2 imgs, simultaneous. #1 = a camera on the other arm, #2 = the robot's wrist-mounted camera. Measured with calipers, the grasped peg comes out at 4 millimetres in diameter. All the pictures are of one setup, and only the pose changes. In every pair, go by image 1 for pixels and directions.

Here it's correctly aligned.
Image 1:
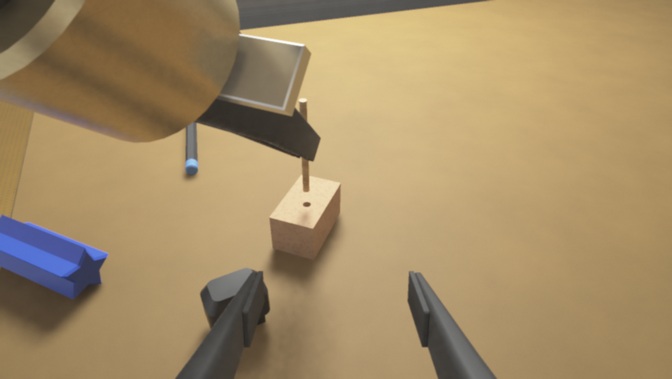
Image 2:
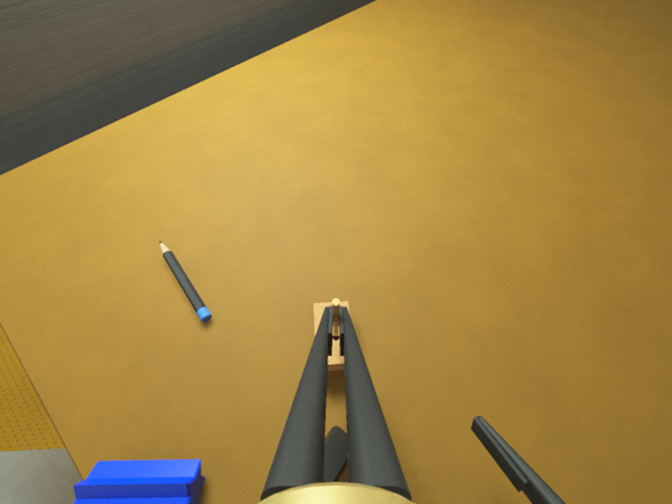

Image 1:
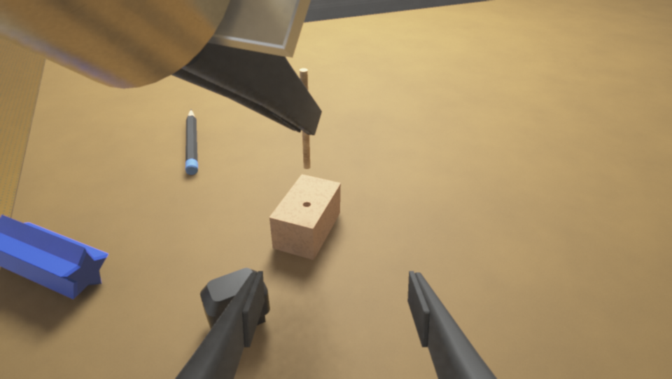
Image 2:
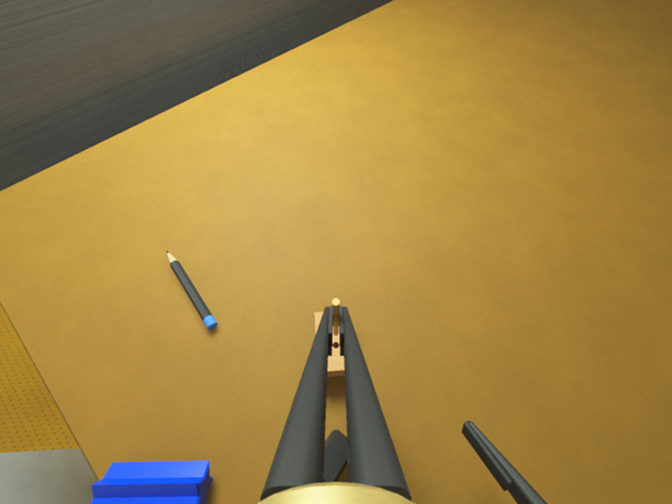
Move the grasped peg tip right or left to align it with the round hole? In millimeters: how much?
Left, 0.9 mm

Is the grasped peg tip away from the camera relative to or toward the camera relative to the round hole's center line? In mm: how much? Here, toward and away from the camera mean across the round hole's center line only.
Away, 1.5 mm

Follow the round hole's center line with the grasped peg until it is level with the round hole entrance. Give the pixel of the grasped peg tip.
(308, 202)

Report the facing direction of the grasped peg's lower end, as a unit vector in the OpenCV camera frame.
[-0.01, 0.80, 0.60]

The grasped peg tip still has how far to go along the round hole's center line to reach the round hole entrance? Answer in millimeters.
26.0 mm
